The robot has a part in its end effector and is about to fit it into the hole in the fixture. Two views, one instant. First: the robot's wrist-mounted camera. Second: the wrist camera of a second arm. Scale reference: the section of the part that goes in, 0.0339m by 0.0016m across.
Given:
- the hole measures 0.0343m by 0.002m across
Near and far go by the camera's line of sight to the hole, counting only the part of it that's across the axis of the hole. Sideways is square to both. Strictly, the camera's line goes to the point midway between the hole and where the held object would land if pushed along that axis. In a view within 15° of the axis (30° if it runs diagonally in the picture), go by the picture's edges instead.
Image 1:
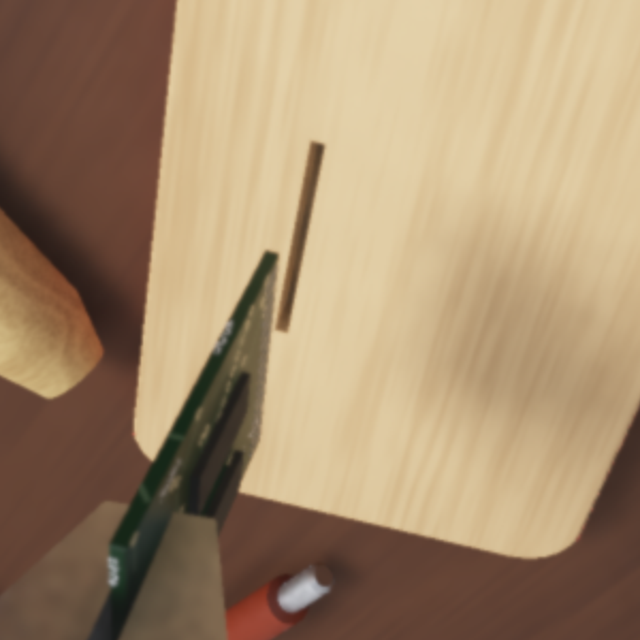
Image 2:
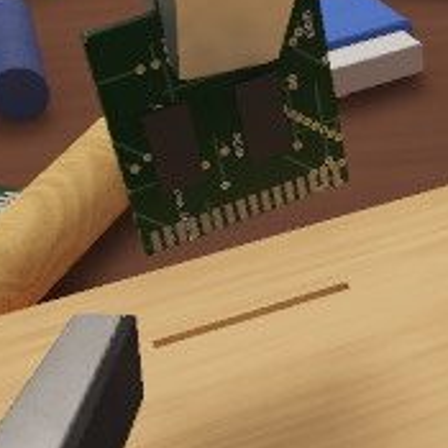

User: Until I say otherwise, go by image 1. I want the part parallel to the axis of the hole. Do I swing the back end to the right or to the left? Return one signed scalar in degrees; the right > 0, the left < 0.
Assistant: 2.0
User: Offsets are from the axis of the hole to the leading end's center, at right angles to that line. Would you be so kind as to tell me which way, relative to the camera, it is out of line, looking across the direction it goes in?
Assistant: Toward the camera
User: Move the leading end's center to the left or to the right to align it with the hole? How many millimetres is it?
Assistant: Left, 1.3 mm
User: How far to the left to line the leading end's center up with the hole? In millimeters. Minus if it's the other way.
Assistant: 1.3
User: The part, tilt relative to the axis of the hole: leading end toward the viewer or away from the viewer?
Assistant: Toward
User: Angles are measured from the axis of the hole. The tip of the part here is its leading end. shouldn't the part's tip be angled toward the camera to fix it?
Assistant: no
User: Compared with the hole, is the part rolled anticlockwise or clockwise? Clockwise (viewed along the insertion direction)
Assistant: Anticlockwise
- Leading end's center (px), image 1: (263, 350)
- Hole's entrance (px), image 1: (298, 242)
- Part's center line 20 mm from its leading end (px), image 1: (193, 494)
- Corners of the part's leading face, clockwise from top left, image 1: (266, 248), (280, 251), (260, 439), (248, 436)
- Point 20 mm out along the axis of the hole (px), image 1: (251, 349)
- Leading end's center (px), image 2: (248, 216)
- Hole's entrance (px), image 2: (253, 314)
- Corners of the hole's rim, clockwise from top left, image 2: (151, 341), (346, 281), (350, 288), (155, 348)
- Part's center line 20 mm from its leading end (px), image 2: (223, 104)
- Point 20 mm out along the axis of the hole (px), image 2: (239, 216)
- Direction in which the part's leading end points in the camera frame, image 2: [0.12, 0.76, 0.64]
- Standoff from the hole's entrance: 20.7 mm
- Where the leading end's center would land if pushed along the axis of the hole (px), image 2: (262, 318)
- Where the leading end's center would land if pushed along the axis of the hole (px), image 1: (310, 240)
